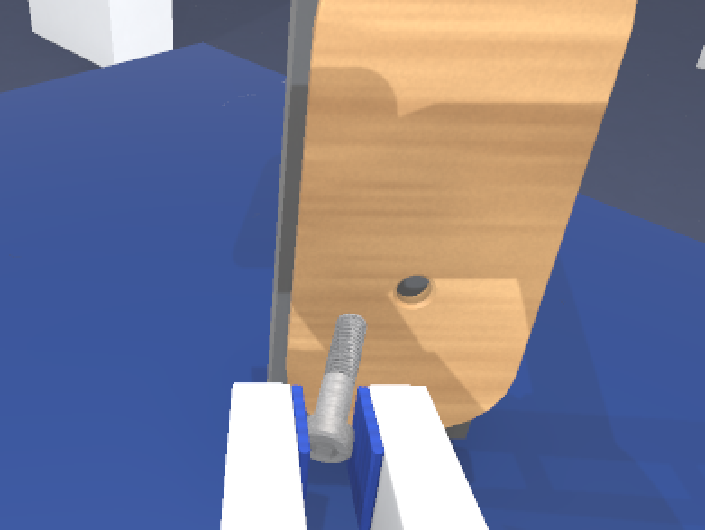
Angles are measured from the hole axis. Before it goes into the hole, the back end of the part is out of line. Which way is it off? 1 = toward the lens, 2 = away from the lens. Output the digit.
2

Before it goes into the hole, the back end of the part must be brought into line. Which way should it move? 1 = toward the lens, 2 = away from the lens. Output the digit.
1

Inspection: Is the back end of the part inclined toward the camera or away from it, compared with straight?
The back end is inclined 4.0° away from the camera.

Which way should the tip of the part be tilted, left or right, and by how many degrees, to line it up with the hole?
Left, 18.2 degrees

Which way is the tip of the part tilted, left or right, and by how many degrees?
Right, 18.2 degrees

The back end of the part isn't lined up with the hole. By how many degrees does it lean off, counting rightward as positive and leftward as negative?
-18.2°

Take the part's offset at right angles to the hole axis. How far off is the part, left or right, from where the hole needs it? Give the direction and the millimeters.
13.3 mm left

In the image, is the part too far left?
Yes

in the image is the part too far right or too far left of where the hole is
too far left
